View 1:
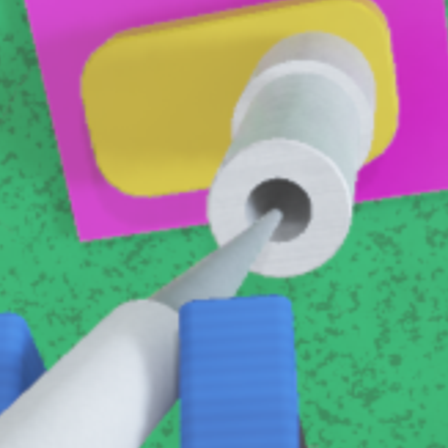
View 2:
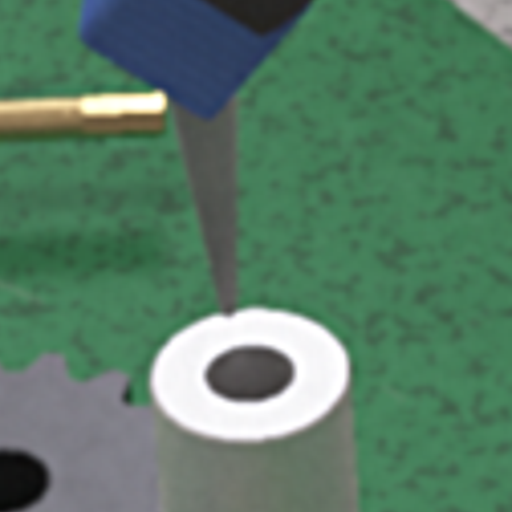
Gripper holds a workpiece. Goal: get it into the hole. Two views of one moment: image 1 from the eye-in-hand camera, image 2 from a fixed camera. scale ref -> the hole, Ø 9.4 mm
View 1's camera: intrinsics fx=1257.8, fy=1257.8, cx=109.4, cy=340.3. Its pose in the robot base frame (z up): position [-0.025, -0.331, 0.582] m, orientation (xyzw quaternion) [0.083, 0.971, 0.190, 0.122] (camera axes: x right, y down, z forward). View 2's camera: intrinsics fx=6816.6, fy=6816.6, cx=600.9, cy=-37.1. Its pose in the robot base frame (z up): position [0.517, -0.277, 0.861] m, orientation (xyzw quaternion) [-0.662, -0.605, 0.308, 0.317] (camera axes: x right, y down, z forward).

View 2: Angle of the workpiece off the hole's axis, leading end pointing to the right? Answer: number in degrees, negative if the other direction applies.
2
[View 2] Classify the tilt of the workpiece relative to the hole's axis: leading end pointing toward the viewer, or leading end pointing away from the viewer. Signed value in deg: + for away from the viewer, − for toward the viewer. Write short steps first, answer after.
Leading end at (229, 312)
20 mm back along its center line: (213, 183)
If it were straight, that would be at (217, 156)
The difference has a component of 24.0 px toward the viewer
At about 6.46 px/mm, that's 24.0 / 6.46 = 3.7 mm
Its tail end leans asin(3.7 / 20) = 11° that way, so its leading end points away from the viewer
Final answer: 11
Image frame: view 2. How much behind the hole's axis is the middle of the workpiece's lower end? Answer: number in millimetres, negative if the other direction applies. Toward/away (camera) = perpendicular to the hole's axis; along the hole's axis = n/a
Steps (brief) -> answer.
View 2: leading end at (229, 312), hole at (250, 373)
View 1: leading end at (275, 215), hole at (278, 210)
Let g be the gap along the axis, d the offset away from view 2's camera, and s the offset to the right in view 2
s ≈ -1.6 mm
In view 2 it looks 6.3 mm out along the axis: 0.76 g + 0.65 d = 6.3
In view 1 it looks -0.2 mm across the axis (right is positive): 0.9 d + 0.43 s = -0.2
Solving: g = 7.8 mm, d = 0.5 mm
Final answer: 0.5
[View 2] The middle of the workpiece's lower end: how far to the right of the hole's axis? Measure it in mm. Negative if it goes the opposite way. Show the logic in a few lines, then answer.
Leading end at (229, 312), hole at (250, 373)
Gap along the axis ≈ 7.8 mm
Pushed straight in, it lands at (233, 371)
Its miss has a component of 16.3 px to the left
Scale that way ≈ 9.98 px/mm
Offset = 16.3 / 9.98 = 1.6 mm
Final answer: -1.6
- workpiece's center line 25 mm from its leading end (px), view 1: (216, 278)
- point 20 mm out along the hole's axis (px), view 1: (264, 258)
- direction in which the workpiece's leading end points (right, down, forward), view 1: [0.39, -0.38, 0.84]
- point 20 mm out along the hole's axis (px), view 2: (239, 220)
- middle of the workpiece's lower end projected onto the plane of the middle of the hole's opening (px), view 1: (280, 198)
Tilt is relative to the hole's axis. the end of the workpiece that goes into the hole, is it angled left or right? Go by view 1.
right
